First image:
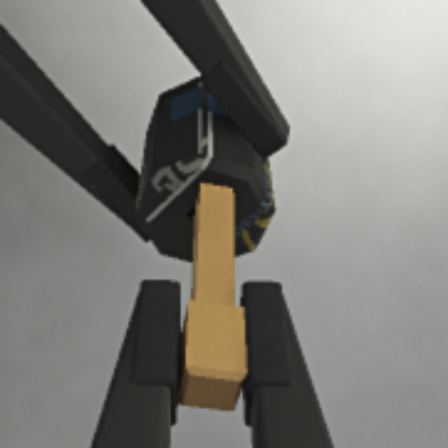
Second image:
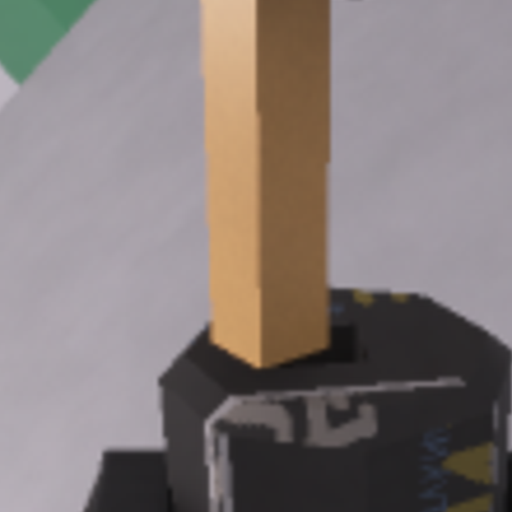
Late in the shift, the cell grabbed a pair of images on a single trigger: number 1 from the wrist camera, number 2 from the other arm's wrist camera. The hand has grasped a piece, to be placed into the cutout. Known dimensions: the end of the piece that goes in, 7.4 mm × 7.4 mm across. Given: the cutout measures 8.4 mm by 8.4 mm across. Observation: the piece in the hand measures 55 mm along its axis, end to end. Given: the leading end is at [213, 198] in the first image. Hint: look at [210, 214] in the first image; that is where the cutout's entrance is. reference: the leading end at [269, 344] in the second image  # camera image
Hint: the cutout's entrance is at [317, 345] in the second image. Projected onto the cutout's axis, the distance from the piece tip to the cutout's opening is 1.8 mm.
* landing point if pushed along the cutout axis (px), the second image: [270, 363]
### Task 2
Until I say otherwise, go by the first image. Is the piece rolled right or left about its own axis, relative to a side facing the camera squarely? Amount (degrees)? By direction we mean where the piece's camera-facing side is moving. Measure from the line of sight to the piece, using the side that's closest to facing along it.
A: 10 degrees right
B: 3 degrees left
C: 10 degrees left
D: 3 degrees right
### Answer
A
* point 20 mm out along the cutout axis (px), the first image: [210, 269]
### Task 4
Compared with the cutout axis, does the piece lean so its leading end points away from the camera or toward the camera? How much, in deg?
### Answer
toward, 2 degrees
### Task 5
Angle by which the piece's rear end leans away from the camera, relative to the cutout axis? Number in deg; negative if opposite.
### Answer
2
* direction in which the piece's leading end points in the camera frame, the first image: [0.02, -0.66, 0.75]
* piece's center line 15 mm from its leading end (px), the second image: [267, 182]
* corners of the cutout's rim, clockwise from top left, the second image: [268, 330], [355, 324], [369, 360], [276, 367]
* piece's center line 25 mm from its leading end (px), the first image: [212, 273]
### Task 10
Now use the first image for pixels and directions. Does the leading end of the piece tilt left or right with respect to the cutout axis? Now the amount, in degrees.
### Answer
right, 1 degree
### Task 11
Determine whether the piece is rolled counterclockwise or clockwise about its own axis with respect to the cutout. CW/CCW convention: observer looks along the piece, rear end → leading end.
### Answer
counterclockwise
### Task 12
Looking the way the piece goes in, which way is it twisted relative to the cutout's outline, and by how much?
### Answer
Counterclockwise, 32°
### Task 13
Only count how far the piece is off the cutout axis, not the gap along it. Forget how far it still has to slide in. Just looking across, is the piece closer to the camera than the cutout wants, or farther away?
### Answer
closer
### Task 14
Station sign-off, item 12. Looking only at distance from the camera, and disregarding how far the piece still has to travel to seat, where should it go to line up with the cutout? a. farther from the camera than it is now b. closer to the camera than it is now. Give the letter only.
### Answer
a
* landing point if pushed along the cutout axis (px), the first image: [213, 194]
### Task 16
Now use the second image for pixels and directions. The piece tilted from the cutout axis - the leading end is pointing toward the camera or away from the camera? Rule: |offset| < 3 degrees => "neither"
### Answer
neither
